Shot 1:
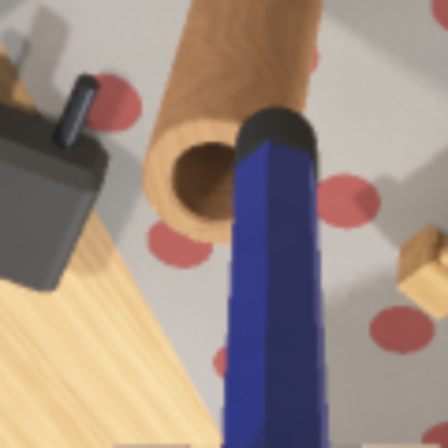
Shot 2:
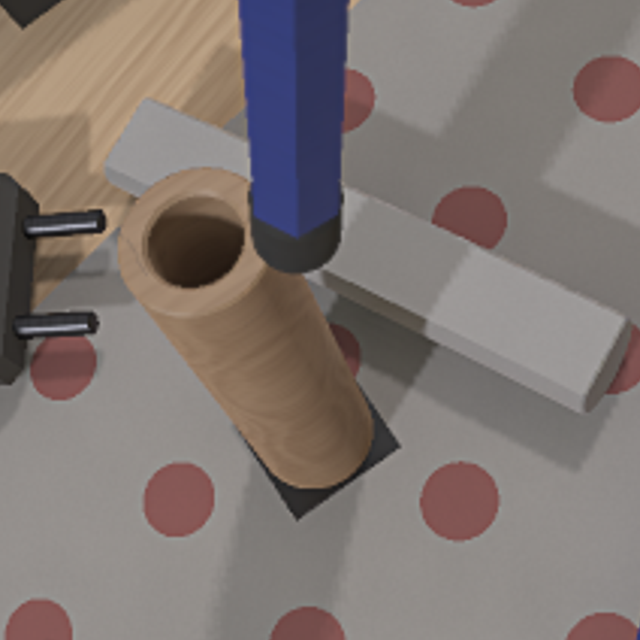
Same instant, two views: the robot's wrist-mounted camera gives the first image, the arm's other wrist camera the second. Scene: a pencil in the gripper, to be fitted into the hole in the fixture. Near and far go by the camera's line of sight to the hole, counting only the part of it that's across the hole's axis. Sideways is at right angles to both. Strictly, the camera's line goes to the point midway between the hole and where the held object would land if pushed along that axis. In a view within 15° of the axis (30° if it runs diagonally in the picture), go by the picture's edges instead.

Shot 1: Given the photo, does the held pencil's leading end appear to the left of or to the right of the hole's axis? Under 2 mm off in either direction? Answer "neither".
right

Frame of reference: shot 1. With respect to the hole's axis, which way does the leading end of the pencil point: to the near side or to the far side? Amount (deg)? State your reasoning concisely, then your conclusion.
Leading end at (276, 142)
50 mm back along its center line: (276, 335)
If it were straight, that would be at (226, 401)
The difference has a component of 68.8 px to the near side
At about 7.68 px/mm, that's 68.8 / 7.68 = 9.0 mm
Its back end leans asin(9.0 / 50) = 10° that way, so its leading end points to the far side
So: 10 degrees to the far side

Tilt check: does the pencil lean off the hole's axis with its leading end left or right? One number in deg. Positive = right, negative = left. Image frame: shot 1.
-4

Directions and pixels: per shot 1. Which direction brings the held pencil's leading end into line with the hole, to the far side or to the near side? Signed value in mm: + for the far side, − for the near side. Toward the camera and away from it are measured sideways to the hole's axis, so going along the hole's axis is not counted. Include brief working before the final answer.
Shot 1: leading end at (276, 142), hole at (215, 184)
Shot 2: leading end at (296, 235), hole at (194, 239)
Let g be the gap along the axis, d the offset away from shot 1's camera, and s the offset to the right in shot 1
s ≈ 6.5 mm
In shot 1 it looks -6.7 mm out along the axis: 0.56 g + 0.83 d - 0.02 s = -6.7
In shot 2 it looks 10.0 mm across the axis (right is positive): -0.93 d - 0.36 s = 10.0
Solving: g = 7.9 mm, d = -13.3 mm
So: 13.3
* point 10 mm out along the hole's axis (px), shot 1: (205, 226)
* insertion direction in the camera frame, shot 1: [0.10, -0.64, 0.76]
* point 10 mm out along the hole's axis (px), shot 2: (172, 204)
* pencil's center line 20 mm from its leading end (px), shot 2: (295, 159)
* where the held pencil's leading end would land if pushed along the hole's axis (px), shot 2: (309, 262)
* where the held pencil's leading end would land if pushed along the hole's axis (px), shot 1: (282, 109)
